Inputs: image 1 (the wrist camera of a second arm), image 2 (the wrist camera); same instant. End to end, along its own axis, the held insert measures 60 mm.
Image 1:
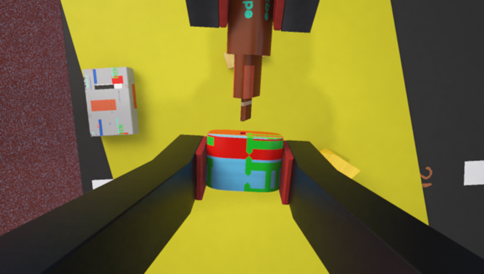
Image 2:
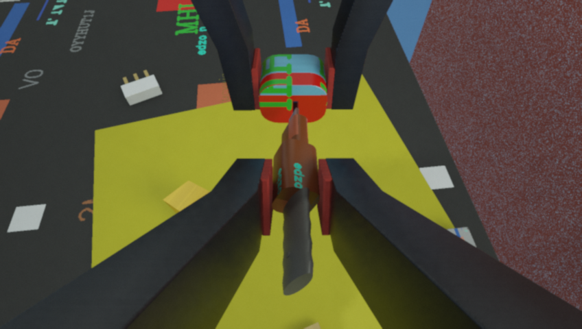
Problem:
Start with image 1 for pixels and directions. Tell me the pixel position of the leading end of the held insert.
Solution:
[245, 119]

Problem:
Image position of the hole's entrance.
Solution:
[243, 133]

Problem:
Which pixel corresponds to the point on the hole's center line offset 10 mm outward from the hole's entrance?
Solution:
[244, 102]

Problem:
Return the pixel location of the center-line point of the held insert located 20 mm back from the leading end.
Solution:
[249, 53]

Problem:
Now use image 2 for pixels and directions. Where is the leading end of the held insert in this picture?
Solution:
[293, 113]

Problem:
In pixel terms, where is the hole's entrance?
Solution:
[295, 108]

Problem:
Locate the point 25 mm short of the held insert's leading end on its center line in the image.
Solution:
[294, 168]

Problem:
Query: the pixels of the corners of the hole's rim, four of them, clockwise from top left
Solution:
[292, 101], [297, 101], [297, 114], [292, 114]

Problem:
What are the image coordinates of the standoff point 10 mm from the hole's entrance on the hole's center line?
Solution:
[295, 129]

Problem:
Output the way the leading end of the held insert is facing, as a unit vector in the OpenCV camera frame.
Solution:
[-0.01, -0.74, 0.67]

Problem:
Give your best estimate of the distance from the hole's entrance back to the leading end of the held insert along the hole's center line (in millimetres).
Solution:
4.5

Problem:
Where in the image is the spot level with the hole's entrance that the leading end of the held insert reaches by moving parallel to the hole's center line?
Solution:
[293, 104]

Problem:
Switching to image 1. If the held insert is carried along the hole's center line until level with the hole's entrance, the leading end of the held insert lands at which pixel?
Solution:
[244, 133]

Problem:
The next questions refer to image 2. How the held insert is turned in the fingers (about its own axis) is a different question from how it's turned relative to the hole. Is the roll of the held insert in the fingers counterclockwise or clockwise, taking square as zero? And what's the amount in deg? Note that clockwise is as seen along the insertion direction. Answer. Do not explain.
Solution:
24° clockwise

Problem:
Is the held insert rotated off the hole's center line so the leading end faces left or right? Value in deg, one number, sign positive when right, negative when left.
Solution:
0

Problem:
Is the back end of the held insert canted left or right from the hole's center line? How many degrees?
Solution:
0°

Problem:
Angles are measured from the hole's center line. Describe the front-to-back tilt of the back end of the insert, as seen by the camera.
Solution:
Leaning toward the camera

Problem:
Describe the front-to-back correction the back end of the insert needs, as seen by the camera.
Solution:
Leaning away from the camera

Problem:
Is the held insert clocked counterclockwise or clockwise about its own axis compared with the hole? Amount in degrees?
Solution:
24° clockwise

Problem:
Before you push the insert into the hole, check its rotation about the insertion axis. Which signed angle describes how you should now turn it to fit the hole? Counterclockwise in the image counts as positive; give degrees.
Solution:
+24°

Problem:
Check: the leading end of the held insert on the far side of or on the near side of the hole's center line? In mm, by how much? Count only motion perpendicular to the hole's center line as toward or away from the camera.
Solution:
1.9 mm to the near side

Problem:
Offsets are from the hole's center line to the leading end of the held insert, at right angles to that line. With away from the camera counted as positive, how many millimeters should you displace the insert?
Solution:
1.9 mm

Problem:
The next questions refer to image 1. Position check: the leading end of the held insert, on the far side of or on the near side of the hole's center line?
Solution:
near side

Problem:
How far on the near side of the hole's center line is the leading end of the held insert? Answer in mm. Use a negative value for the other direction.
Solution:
1.9
